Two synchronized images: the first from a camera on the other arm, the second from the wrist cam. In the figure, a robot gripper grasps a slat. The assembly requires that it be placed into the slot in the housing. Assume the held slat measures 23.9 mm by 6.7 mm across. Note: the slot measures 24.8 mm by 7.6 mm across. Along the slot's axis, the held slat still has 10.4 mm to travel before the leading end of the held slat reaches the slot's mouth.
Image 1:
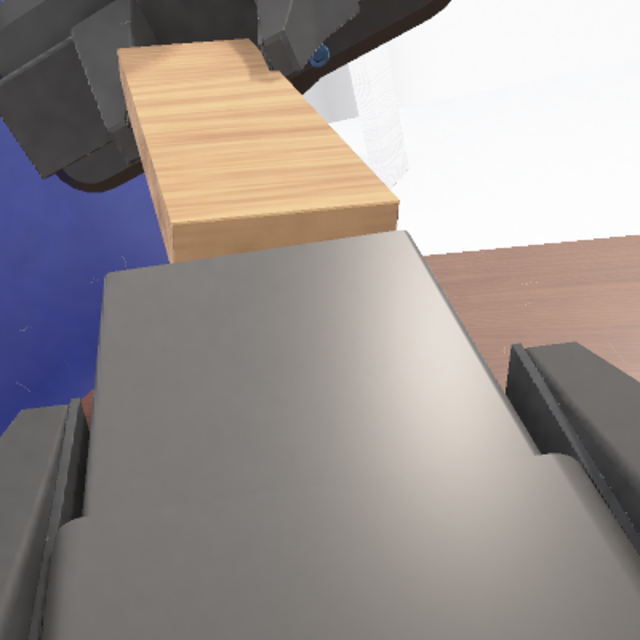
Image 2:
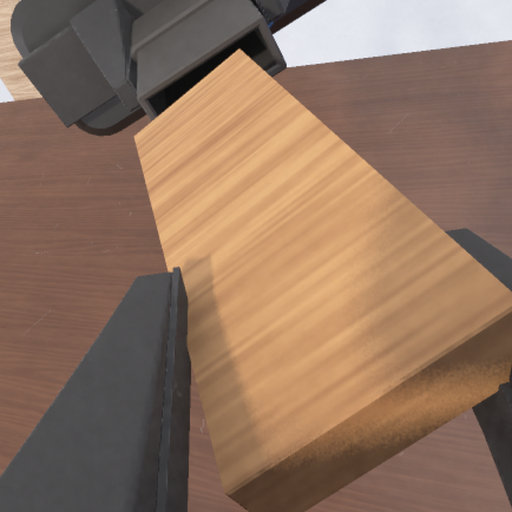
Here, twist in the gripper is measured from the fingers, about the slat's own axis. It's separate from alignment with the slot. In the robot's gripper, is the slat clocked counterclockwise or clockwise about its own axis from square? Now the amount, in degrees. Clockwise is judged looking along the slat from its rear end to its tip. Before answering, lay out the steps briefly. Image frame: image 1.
Across its tip, its midline runs from (173, 254) to (397, 231)
Square in the fingers, that would run from (188, 300) to (390, 182)
So it's rolled about 26° counterclockwise
Answer: Counterclockwise, 26°
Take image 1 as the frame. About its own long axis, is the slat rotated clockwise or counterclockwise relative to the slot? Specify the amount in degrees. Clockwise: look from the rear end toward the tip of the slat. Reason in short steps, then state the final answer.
Across its tip, its midline runs from (173, 254) to (397, 231)
Matched to the slot, that would run from (174, 264) to (398, 221)
So it's rolled about 5° counterclockwise
Answer: Counterclockwise, 5°
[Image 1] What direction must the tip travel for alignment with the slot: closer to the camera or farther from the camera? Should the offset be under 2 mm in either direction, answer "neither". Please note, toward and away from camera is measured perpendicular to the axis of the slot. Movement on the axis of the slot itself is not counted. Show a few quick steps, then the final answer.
Image 1: tip at (287, 243), slot at (260, 302)
Image 2: tip at (196, 108), slot at (212, 82)
Let g be the gap along the axis, d the offset away from image 1's camera, and s the offset to the right in image 1
s ≈ 4.0 mm
In image 1 it looks 5.3 mm out along the axis: 0.49 g - 0.87 d + 0.05 s = 5.3
In image 2 it looks 3.1 mm out along the axis: 0.29 g + 0.96 d + 0.05 s = 3.1
Solving: g = 10.3 mm, d = -0.1 mm
Answer: neither
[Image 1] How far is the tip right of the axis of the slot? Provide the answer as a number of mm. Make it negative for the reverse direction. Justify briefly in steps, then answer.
Tip at (287, 243), slot at (260, 302)
Gap along the axis ≈ 10.4 mm
Pushed straight in, it lands at (301, 290)
Its miss has a component of 43.1 px right
Scale that way ≈ 10.65 px/mm
Offset = 43.1 / 10.65 = 4.0 mm
Answer: +4.0
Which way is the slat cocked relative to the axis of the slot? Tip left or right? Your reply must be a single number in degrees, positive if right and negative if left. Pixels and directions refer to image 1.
+6
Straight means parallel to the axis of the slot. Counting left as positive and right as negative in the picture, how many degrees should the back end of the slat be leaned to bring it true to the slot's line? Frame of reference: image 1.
-6°
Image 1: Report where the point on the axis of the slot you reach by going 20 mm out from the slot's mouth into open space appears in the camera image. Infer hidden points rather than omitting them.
(241, 218)
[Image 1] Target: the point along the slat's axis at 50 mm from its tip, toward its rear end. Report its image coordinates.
(211, 111)
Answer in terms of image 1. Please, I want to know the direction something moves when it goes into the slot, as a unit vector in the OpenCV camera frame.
[0.06, 0.63, -0.77]
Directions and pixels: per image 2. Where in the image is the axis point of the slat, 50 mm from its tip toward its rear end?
(269, 230)
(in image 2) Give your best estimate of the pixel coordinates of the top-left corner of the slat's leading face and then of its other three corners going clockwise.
(133, 136), (239, 48), (260, 80), (157, 163)
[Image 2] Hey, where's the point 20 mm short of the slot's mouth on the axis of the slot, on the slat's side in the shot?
(223, 117)
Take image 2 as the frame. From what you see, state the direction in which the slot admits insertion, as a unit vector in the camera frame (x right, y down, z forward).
[-0.12, -0.61, 0.78]
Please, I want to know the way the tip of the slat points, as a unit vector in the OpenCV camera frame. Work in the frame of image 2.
[-0.21, -0.57, 0.80]
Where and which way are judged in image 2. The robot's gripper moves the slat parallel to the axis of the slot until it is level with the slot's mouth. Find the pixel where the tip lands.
(192, 90)
